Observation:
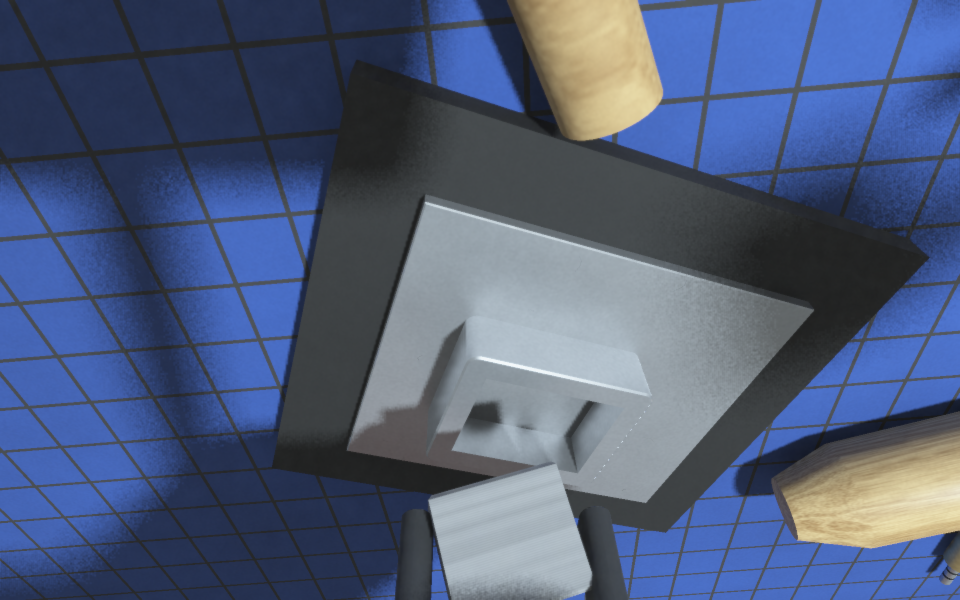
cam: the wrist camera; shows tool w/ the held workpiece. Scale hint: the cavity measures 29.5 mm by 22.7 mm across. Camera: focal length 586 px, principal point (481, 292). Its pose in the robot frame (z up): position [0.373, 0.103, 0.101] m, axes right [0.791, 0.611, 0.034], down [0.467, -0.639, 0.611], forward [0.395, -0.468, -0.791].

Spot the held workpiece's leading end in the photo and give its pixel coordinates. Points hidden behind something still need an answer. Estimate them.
(487, 483)
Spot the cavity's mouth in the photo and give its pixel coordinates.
(535, 429)
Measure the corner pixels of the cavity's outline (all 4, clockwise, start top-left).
(486, 378), (624, 408), (577, 473), (451, 450)
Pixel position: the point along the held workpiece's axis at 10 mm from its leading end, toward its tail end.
(503, 539)
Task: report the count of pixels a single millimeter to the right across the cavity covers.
4.8
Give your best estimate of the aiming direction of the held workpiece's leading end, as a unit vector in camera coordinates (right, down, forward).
[-0.27, -0.88, 0.39]
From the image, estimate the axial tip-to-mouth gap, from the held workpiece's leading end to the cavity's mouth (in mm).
12.7 mm
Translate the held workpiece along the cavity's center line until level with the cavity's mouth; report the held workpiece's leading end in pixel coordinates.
(485, 430)
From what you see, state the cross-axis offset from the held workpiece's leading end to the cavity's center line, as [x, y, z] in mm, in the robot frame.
[8.4, 6.2, 0.0]
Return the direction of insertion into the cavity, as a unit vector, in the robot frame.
[0.00, 0.00, -1.00]
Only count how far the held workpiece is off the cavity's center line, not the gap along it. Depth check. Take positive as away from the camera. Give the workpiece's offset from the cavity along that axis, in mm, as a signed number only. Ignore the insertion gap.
-1.2
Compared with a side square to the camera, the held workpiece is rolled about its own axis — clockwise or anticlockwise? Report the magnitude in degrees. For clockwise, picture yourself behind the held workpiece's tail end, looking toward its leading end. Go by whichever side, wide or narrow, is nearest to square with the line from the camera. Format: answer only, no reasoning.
Clockwise, 8 degrees
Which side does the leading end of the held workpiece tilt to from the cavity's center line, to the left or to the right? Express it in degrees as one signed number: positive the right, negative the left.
-12
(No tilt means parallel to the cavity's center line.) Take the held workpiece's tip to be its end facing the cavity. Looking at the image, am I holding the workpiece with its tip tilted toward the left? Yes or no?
Yes
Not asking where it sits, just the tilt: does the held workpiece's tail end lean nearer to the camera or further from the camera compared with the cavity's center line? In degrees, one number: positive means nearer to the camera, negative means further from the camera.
-29
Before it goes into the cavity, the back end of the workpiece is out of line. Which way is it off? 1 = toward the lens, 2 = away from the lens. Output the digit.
2
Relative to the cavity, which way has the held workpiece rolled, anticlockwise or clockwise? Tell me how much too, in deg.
Anticlockwise, 18 degrees
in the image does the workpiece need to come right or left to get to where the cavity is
right
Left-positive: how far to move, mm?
-10.4 mm
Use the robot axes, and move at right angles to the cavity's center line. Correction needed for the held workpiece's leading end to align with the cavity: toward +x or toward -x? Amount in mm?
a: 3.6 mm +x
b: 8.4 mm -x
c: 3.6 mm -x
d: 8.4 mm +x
d
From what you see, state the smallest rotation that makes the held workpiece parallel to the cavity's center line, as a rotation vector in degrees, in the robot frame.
[-13, -28, 0]
